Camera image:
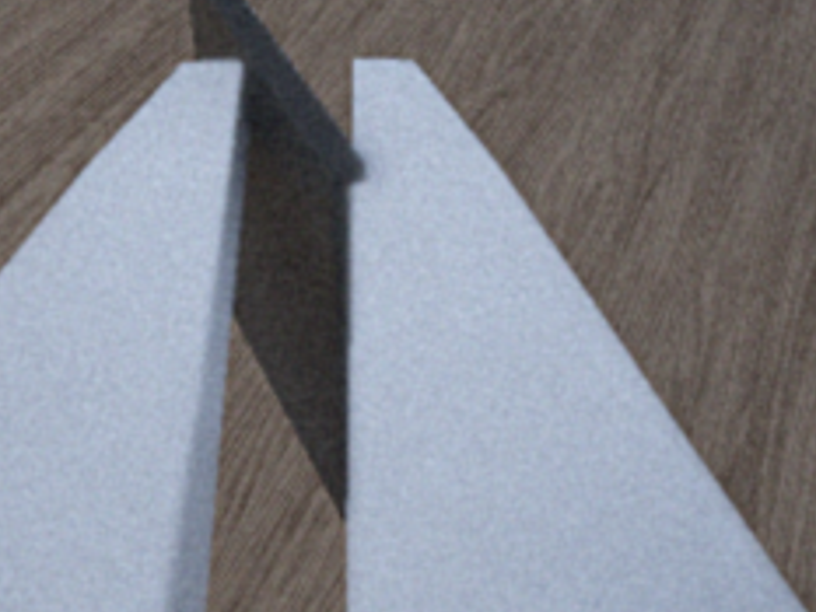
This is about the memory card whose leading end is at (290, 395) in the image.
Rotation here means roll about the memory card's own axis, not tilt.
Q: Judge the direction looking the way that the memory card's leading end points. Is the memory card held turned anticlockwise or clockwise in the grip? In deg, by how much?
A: anticlockwise, 25°
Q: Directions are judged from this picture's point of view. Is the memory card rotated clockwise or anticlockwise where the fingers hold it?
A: anticlockwise
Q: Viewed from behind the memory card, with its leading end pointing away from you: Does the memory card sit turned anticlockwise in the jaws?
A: yes
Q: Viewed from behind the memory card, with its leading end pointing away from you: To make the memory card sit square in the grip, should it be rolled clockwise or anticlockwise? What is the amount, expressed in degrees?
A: clockwise, 25°
